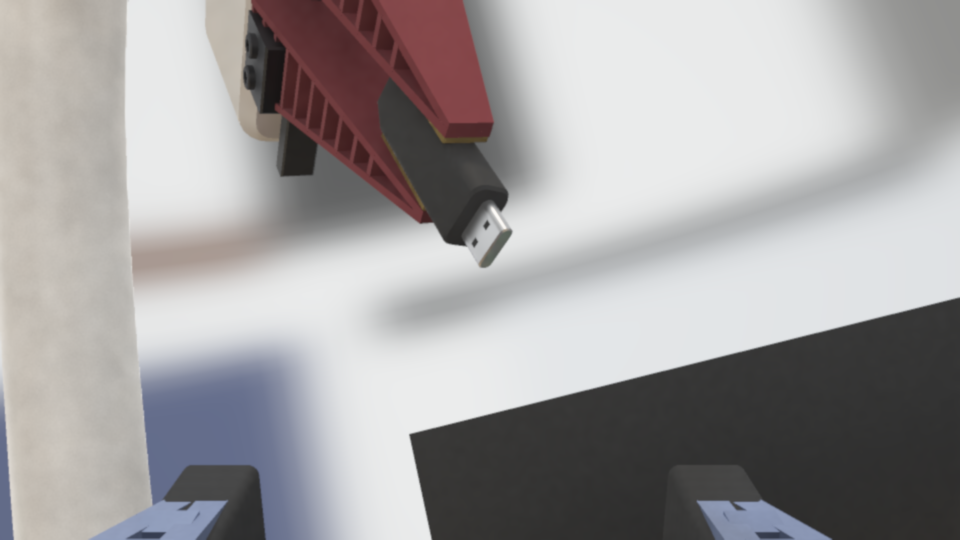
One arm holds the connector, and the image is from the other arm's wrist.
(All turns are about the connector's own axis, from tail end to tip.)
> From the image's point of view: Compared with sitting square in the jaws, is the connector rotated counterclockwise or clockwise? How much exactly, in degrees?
15 degrees clockwise
